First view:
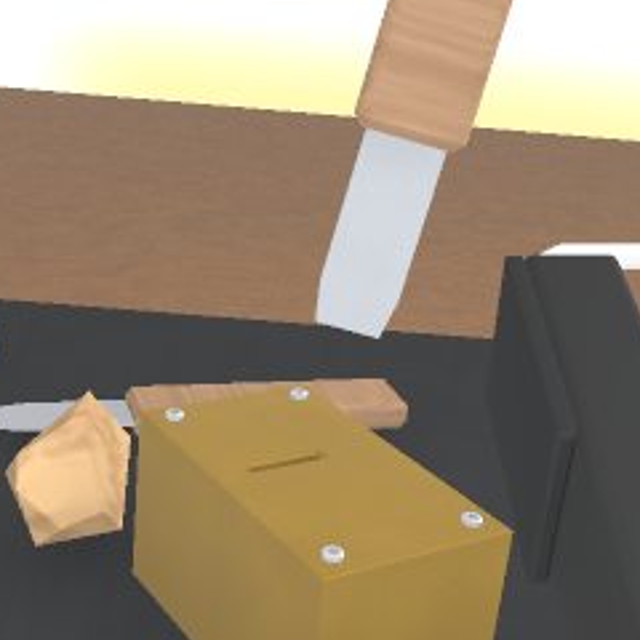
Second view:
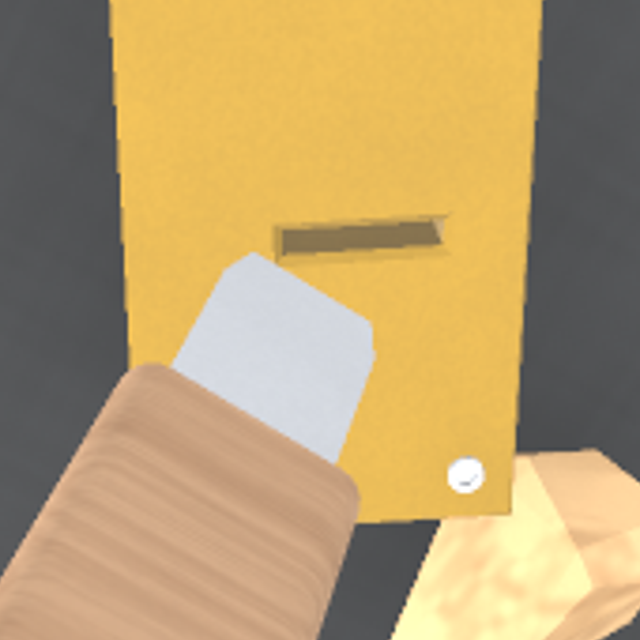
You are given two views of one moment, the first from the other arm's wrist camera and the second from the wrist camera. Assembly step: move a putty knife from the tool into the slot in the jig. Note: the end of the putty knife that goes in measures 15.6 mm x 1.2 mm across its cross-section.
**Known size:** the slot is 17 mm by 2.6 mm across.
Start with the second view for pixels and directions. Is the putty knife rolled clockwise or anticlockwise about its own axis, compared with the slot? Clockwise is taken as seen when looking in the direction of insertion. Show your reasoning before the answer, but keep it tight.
Across its leading end, its midline runs from (251, 254) to (369, 325)
Matched to the slot, that would run from (243, 288) to (379, 291)
So it's rolled about 30° clockwise
So: Clockwise
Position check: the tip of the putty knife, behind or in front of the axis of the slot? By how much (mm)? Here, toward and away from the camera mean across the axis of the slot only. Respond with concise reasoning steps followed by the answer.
The second view: leading end at (310, 289), slot at (363, 240)
The first view: leading end at (346, 329), slot at (285, 460)
Let g be the gap along the axis, d the offset away from the second view's camera, and s the offset to the right in the second view
s ≈ -6.1 mm
In the second view it looks 2.4 mm out along the axis: 0.32 g + 0.95 d + 0.04 s = 2.4
In the first view it looks 26.3 mm out along the axis: 0.89 g + 0.29 d - 0.34 s = 26.3
Solving: g = 29.6 mm, d = -7.2 mm
So: 7.2 mm in front
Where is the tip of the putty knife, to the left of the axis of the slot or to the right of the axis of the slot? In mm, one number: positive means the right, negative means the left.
-6.1
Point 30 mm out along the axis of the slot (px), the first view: (299, 322)
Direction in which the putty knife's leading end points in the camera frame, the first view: [-0.28, 0.93, 0.25]
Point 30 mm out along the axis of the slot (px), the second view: (393, 341)
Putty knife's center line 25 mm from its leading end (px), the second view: (263, 393)
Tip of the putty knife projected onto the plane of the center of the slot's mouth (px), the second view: (289, 195)
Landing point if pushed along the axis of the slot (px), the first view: (331, 464)
